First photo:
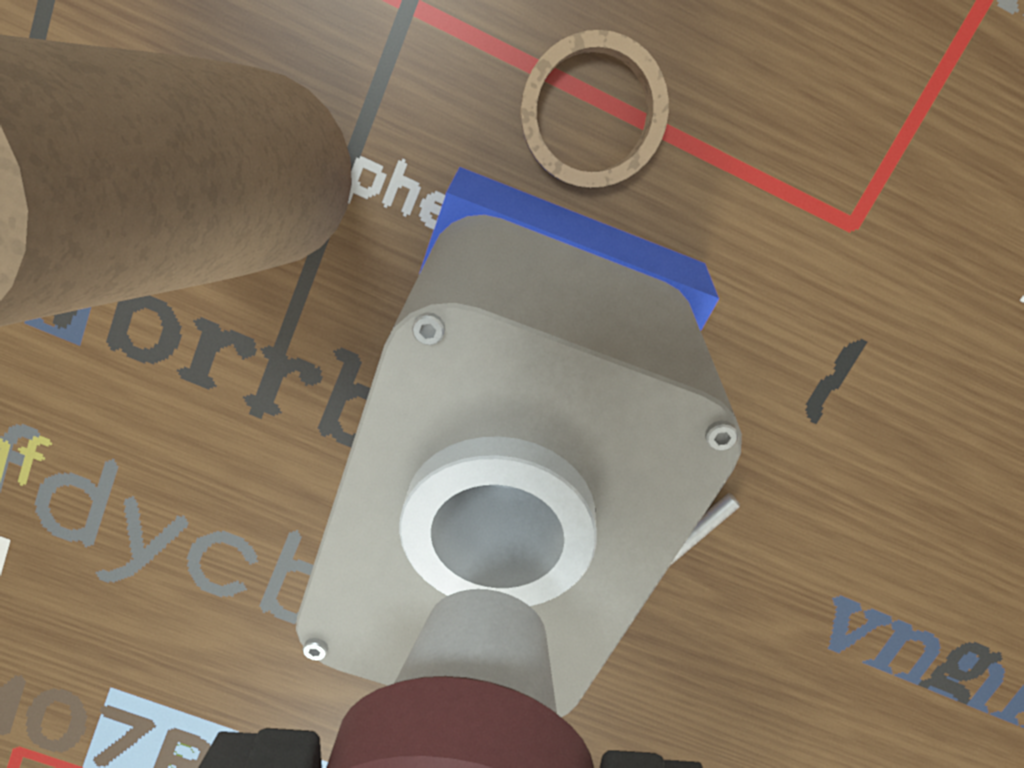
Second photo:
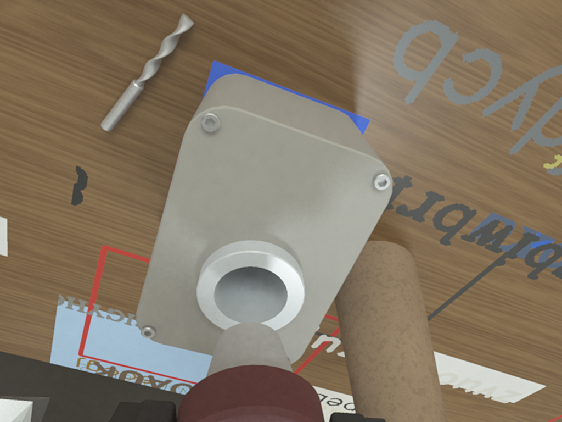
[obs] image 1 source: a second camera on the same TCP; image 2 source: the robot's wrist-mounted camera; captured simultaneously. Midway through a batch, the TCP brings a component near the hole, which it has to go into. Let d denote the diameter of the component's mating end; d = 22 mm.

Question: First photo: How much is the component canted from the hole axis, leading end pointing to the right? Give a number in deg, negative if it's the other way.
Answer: 3
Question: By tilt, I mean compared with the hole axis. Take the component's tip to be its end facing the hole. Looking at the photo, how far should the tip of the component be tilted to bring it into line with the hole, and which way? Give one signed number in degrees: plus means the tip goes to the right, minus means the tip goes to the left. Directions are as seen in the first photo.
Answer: -3°
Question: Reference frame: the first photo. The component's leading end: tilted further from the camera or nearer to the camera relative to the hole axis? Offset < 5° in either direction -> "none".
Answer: none
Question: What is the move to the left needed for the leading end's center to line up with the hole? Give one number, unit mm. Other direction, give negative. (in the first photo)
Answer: 0.0
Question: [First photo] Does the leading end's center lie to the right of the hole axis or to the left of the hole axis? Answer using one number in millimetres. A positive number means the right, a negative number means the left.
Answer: 0.0
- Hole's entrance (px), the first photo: (497, 538)
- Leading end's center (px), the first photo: (486, 631)
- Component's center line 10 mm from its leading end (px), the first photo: (476, 693)
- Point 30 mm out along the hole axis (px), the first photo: (479, 694)
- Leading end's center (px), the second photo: (249, 347)
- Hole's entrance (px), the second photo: (251, 296)
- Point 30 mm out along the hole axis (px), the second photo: (248, 381)
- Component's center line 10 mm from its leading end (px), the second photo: (249, 379)
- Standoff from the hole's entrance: 19.7 mm
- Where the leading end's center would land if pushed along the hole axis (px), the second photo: (250, 296)
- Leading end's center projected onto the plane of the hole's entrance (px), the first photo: (497, 538)
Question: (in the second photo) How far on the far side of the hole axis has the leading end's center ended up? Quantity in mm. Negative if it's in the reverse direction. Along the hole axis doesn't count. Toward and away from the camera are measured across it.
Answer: 0.0
